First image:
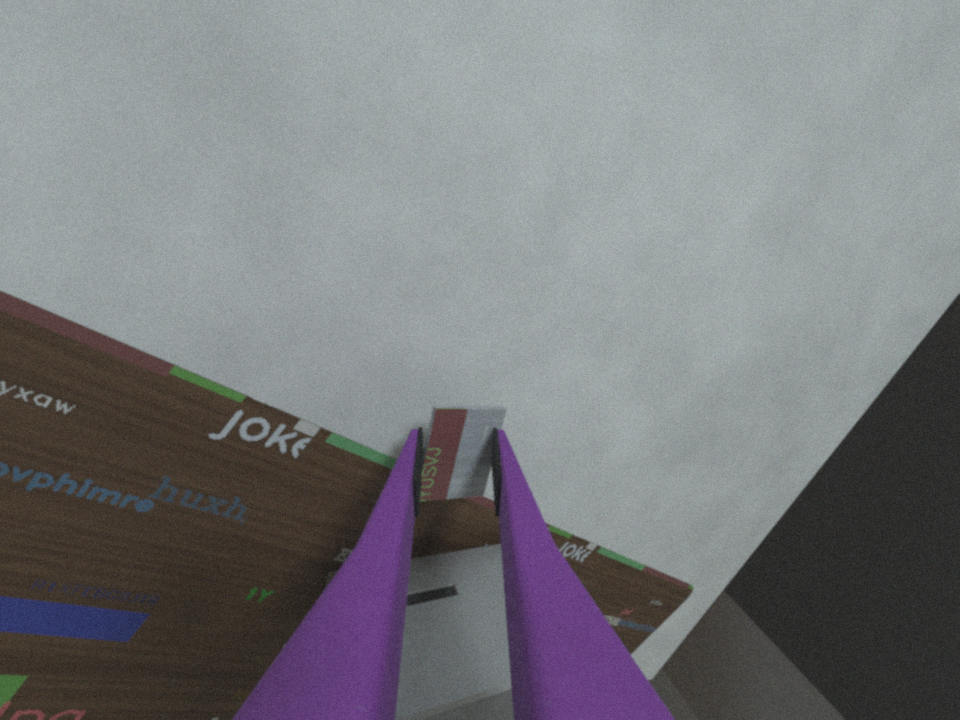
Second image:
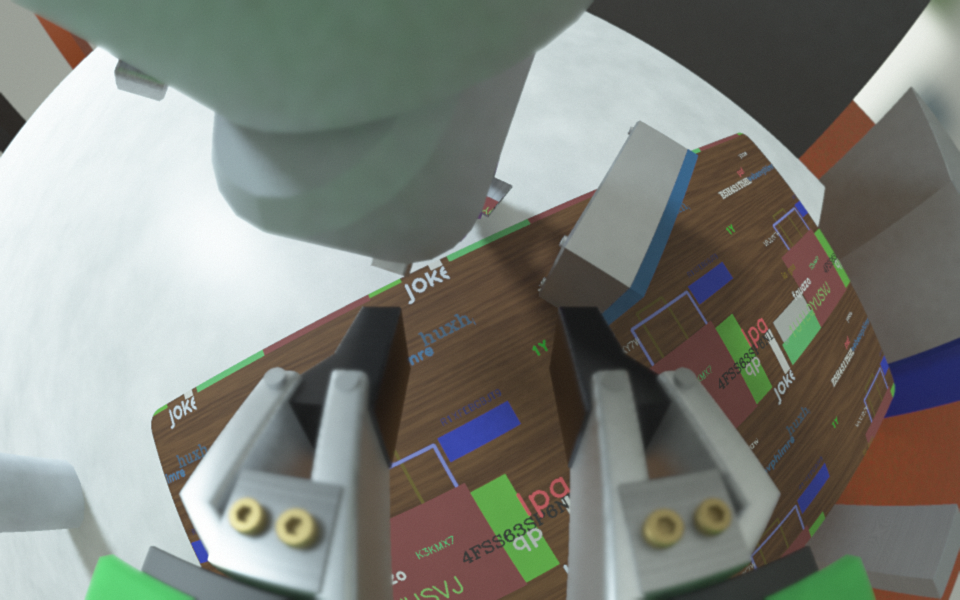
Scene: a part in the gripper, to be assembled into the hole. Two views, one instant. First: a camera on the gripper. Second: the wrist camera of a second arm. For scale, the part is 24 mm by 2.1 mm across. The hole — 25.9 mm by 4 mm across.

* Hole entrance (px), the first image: (421, 596)
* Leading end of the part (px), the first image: (449, 497)
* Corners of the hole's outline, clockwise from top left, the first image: (384, 598), (453, 584), (457, 594), (387, 609)
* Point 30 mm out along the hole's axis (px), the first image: (441, 533)
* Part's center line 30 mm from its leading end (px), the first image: (469, 413)
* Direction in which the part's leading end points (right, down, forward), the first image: [-0.22, 0.93, 0.30]
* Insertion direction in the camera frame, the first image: [-0.26, 0.88, 0.41]
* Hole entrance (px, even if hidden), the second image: (570, 238)
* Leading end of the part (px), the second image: (500, 200)
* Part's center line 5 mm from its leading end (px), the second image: (492, 197)
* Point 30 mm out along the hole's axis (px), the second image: (519, 209)
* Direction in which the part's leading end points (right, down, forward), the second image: [0.83, 0.49, -0.28]
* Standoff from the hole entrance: 42 mm
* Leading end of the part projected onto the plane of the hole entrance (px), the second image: (569, 240)
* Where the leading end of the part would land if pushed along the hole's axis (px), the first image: (421, 586)
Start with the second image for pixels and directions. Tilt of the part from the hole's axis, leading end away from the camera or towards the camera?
Towards
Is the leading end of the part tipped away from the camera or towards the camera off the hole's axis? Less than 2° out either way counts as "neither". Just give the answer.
Towards
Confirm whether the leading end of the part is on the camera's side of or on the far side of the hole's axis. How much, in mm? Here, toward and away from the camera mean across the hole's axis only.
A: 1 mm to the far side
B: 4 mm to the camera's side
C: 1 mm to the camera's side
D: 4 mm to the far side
D
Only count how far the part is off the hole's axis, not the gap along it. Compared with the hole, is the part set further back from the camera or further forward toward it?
Further back
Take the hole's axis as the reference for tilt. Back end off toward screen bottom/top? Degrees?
Toward screen bottom, 3°
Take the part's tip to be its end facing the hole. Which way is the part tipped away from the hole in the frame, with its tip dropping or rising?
rising
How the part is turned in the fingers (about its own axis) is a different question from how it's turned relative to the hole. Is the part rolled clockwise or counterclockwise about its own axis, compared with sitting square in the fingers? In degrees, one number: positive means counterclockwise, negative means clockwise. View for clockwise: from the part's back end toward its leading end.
+24
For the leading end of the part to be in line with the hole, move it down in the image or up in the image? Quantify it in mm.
Up, 1 mm
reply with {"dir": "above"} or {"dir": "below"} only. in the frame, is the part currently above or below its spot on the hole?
{"dir": "below"}
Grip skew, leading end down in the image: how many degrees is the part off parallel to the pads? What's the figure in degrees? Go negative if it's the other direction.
+12
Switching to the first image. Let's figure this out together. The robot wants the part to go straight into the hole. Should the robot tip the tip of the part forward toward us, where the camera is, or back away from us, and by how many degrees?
Back away from us, 7 degrees.
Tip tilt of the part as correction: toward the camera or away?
As correction, the tip should be tilted 7° away from the camera.
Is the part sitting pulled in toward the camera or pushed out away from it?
Pushed out away from the camera, 4 mm.
